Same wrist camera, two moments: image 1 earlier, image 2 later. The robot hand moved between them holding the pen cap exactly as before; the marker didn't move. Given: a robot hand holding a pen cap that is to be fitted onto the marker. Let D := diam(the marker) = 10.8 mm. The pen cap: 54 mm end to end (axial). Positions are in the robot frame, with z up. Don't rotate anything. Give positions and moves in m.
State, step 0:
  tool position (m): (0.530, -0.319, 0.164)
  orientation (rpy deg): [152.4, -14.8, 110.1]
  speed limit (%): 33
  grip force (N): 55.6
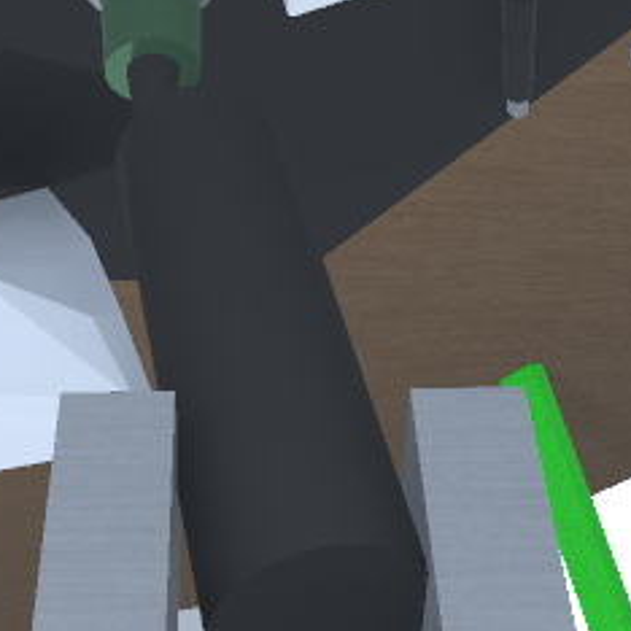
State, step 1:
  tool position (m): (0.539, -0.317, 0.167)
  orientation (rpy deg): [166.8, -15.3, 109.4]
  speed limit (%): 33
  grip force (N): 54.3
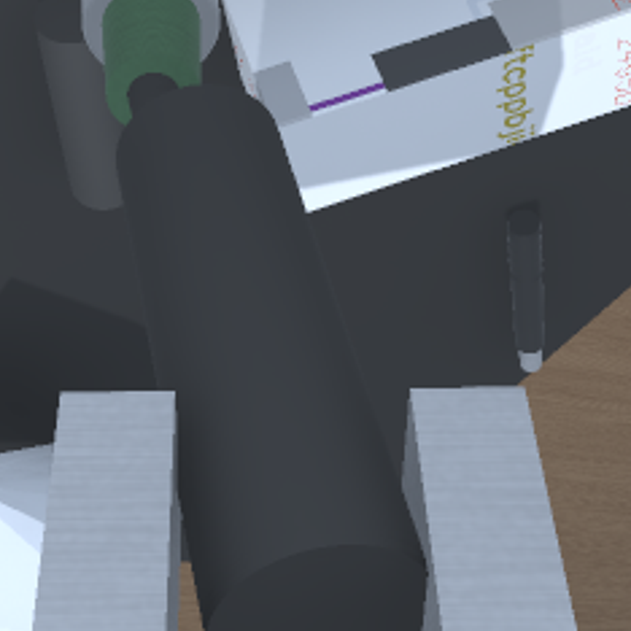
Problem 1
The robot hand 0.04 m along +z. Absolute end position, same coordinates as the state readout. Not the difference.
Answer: (0.539, -0.317, 0.207)
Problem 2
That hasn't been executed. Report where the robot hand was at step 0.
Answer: (0.530, -0.319, 0.164)
